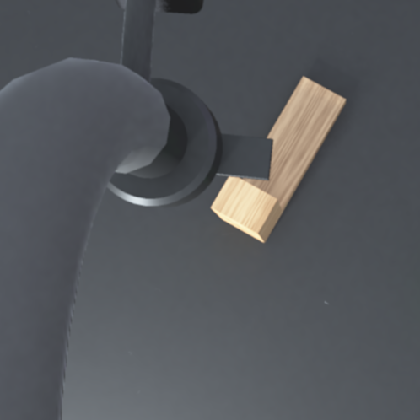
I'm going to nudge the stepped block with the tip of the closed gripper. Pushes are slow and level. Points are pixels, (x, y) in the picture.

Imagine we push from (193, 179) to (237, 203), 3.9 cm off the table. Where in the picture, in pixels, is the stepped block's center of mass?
(266, 182)

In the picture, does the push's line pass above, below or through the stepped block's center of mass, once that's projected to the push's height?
Below it

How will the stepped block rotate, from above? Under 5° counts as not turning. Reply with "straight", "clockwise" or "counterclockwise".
counterclockwise
